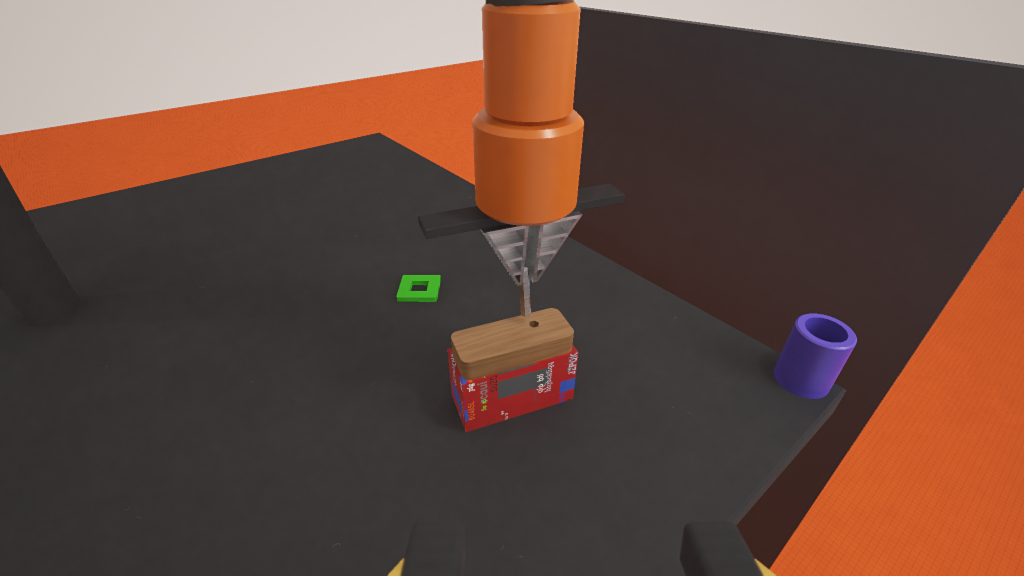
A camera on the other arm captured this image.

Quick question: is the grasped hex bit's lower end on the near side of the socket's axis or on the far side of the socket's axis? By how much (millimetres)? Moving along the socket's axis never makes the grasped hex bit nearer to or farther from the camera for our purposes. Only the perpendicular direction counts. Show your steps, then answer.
Leading end at (526, 314), socket at (533, 323)
Gap along the axis ≈ 7.1 mm
Pushed straight in, it lands at (525, 322)
Its miss has a component of 1.4 px to the far side
Scale that way ≈ 0.93 px/mm
Offset = 1.4 / 0.93 = 1.5 mm
So: 1.5 mm to the far side
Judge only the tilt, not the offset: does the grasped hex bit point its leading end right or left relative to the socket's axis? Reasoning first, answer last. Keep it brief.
Leading end at (526, 314)
30 mm back along its center line: (523, 277)
If it were straight, that would be at (527, 278)
The difference has a component of 3.3 px left
At about 1.54 px/mm, that's 3.3 / 1.54 = 2.1 mm
Its back end leans asin(2.1 / 30) = 4° that way, so its leading end points right
So: right
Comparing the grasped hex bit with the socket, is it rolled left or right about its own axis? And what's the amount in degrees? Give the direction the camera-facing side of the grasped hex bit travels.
Hard to tell from this view: somewhere between 27 degrees left and 7 degrees right. A closer look or another angle would help.
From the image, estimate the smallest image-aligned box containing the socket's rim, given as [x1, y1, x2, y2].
[528, 320, 538, 327]
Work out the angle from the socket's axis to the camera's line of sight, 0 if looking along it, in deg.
50
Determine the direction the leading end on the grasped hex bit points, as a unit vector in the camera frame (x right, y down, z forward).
[0.06, 0.82, 0.56]
